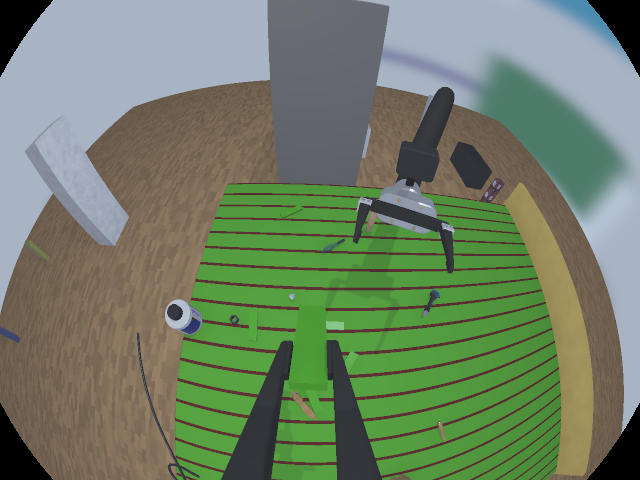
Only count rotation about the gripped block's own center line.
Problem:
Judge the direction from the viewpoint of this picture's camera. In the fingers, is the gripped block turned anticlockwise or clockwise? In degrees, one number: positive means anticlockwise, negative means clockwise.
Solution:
-5
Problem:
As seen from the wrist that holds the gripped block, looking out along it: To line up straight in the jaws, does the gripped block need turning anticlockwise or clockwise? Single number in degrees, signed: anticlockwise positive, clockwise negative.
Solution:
5
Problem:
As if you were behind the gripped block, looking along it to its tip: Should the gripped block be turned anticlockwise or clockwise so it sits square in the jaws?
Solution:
anticlockwise
